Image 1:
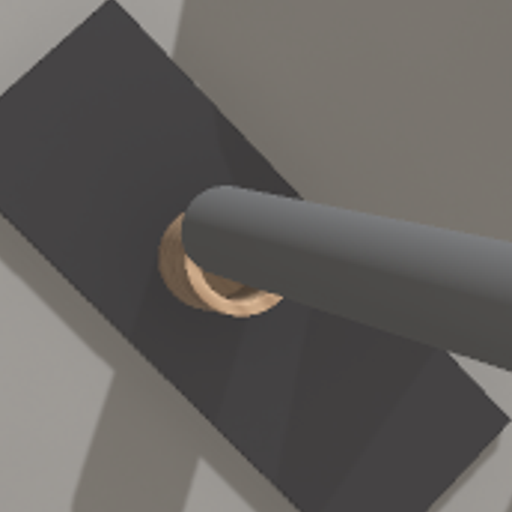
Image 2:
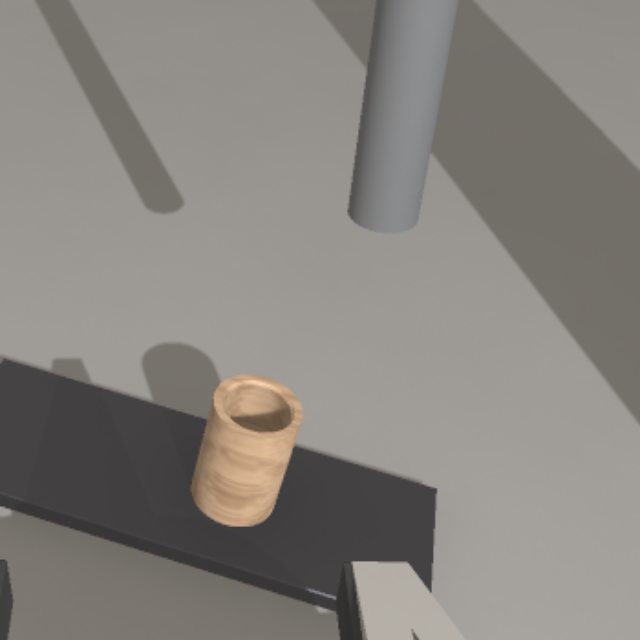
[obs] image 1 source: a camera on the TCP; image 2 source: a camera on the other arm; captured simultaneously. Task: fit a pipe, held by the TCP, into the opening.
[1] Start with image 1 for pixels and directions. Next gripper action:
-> Swing the pipe's rear end 7 degrees left and 5 degrees up in the image, pivoting on its tip. Move the pipe 10 mm right and 4 mm down in the image. Then slide it straight in.
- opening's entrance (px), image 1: [242, 259]
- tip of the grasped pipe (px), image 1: [224, 230]
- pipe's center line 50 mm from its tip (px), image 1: [406, 278]
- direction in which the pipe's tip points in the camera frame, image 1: [-0.51, -0.08, 0.86]
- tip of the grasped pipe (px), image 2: [382, 214]
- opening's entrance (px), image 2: [258, 405]
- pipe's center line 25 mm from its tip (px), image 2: [410, 44]
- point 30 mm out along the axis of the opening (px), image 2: [303, 250]
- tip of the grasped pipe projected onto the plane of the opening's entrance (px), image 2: [319, 404]
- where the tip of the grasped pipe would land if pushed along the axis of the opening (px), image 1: [166, 230]

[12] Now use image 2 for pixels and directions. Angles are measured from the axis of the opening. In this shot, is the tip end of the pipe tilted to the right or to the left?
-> It's tilted to the right.

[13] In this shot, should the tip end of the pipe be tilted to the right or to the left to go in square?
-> It should be tilted to the left.
